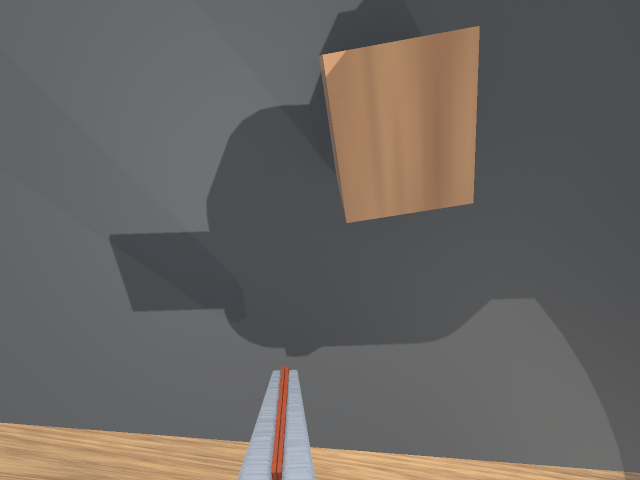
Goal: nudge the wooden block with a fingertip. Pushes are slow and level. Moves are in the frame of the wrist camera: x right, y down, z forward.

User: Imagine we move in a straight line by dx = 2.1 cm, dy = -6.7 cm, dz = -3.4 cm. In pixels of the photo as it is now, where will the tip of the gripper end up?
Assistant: (379, 105)

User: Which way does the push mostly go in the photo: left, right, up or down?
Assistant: up

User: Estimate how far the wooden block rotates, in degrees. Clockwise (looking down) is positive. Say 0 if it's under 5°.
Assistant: 19
